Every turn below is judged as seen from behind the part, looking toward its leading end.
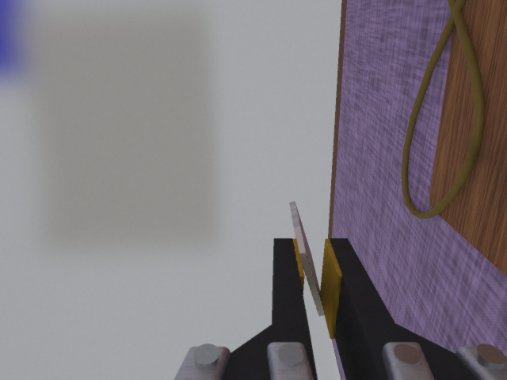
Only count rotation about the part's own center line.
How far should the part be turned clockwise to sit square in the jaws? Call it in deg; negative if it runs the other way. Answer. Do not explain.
18
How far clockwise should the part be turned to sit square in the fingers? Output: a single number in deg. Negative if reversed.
18
